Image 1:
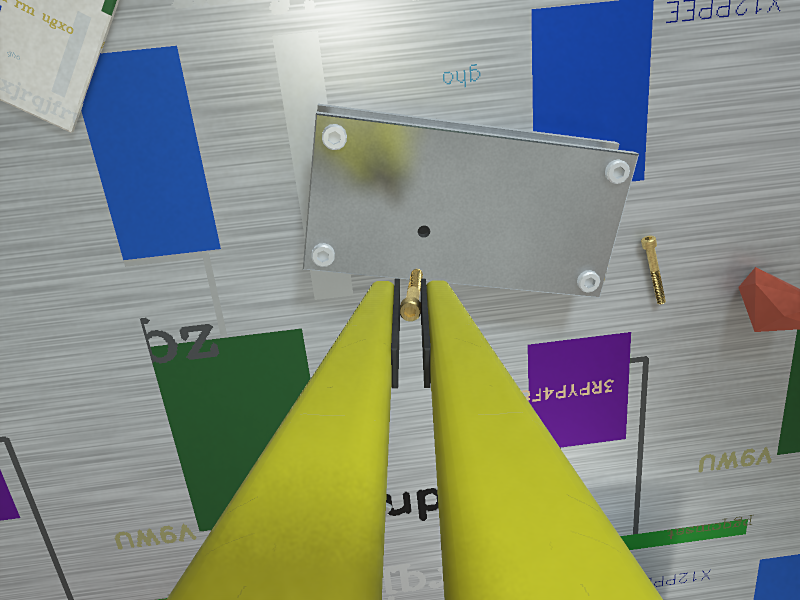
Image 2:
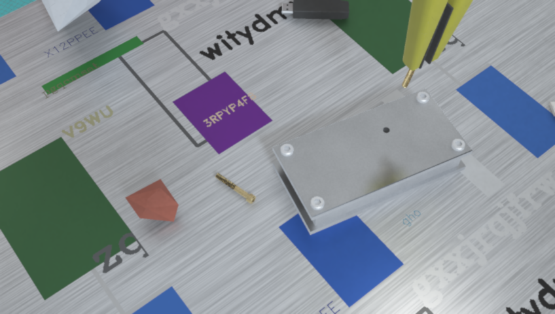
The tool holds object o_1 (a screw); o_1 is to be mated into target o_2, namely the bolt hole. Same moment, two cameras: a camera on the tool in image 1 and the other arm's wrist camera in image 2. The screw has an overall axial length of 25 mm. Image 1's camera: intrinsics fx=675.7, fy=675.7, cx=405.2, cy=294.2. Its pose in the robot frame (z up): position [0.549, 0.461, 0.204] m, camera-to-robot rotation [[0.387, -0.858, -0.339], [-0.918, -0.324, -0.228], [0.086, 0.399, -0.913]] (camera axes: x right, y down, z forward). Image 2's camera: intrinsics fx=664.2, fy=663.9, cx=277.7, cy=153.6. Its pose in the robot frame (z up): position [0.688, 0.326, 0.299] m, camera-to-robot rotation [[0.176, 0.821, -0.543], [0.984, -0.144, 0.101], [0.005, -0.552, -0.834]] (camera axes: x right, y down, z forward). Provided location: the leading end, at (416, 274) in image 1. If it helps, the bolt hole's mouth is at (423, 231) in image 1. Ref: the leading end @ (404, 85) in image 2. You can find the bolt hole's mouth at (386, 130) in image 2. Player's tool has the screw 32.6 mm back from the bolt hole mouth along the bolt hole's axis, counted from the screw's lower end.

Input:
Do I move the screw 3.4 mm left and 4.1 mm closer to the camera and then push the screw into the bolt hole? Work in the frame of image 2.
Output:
Not yet. Swing the screw's tail end 8 degrees left and 5 degrees closer to the camera, pivoting on its leading end. Then make that move, and guide it straight in.
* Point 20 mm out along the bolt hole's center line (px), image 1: (432, 255)
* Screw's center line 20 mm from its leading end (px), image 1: (411, 304)
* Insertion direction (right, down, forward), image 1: [-0.09, -0.40, 0.91]
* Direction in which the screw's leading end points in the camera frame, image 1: [0.08, -0.35, 0.93]
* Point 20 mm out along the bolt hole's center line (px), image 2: (391, 106)
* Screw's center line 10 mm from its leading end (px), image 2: (411, 71)
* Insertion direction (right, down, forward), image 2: [0.00, 0.55, 0.83]
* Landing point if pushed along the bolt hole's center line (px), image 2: (394, 125)
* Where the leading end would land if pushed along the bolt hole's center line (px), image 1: (405, 232)
